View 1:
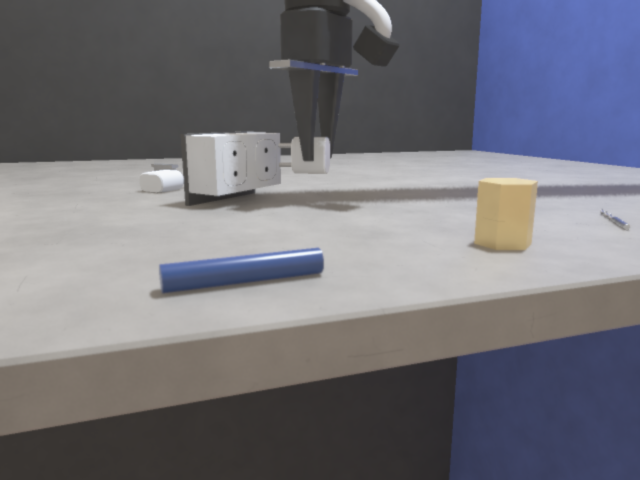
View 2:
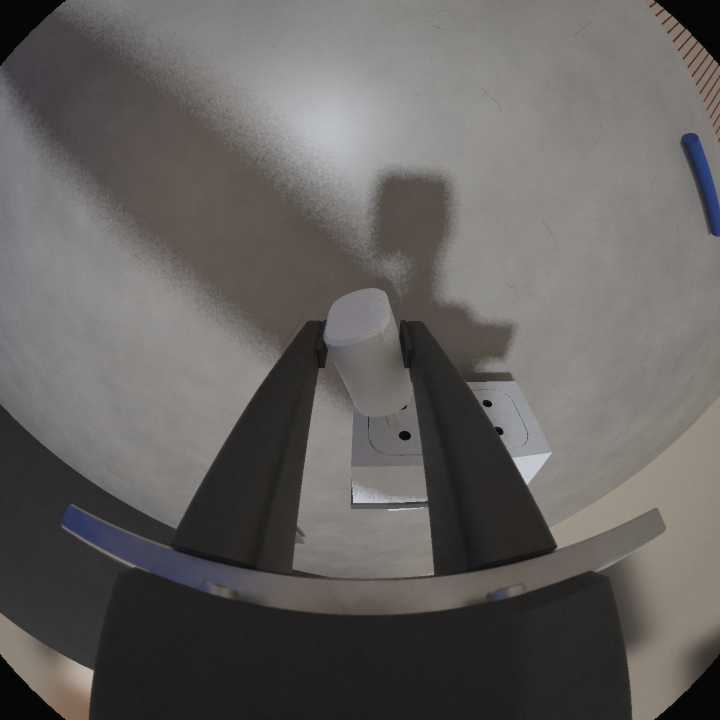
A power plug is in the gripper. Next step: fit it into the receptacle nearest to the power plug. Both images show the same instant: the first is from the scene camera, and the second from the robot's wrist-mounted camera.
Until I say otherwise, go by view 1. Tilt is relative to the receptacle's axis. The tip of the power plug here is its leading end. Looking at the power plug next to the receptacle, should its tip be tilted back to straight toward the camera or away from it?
Its tip should be tilted back away from the camera.

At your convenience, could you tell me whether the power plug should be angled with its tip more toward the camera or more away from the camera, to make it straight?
Away

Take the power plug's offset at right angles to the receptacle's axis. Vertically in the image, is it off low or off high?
High

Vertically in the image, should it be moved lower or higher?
Lower

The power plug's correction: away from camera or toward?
Toward the camera.
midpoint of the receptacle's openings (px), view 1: [266, 159]
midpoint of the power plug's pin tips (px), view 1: [279, 155]
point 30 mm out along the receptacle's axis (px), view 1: [290, 161]
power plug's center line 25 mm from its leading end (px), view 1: [303, 155]
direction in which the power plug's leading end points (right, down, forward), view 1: [-0.97, -0.06, 0.25]
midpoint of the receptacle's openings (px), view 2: [403, 419]
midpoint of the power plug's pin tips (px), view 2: [393, 410]
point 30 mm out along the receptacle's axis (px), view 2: [409, 370]
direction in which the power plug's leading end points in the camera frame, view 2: [0.32, 0.76, 0.56]
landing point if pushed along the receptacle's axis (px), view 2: [391, 427]
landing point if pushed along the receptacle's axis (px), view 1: [269, 154]

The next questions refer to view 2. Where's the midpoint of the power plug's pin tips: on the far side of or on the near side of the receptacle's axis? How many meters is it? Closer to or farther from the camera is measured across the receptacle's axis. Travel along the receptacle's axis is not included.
near side, 0.0058 m

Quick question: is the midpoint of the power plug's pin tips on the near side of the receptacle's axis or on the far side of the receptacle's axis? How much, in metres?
near side, 0.0058 m
